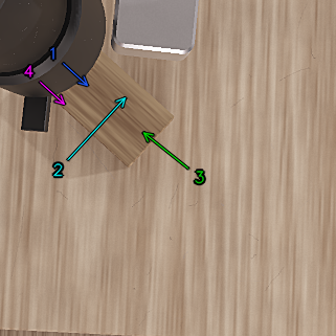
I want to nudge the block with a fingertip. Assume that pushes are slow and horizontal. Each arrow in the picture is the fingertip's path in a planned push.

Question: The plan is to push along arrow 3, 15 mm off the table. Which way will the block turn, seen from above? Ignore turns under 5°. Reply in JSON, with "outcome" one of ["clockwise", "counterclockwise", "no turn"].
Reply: {"outcome": "no turn"}
